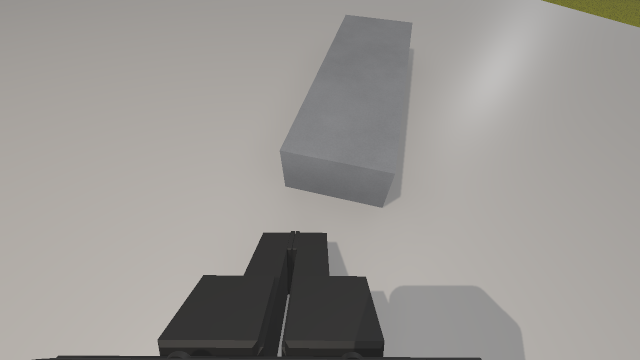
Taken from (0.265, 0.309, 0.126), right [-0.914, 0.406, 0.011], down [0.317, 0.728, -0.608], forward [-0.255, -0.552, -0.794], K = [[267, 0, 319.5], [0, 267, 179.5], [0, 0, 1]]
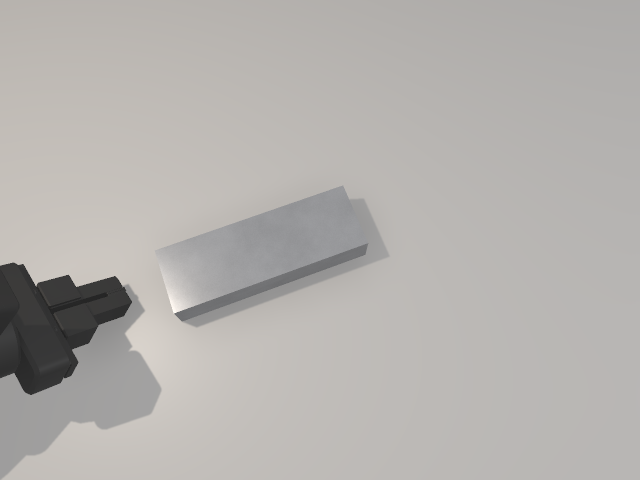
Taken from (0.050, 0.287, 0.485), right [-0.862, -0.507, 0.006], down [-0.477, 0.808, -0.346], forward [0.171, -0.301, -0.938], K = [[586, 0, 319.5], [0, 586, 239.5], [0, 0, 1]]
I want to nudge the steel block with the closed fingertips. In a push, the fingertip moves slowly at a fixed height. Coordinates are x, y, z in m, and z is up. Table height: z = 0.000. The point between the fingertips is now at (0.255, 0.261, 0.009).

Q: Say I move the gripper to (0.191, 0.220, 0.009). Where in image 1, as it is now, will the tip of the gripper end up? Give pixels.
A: (369, 151)

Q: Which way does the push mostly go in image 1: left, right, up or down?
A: up

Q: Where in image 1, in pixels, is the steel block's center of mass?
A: (360, 90)

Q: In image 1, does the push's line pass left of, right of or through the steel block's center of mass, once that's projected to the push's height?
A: Right of it

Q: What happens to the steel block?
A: It slides, and turns counterclockwise by about 10° (seen from above).
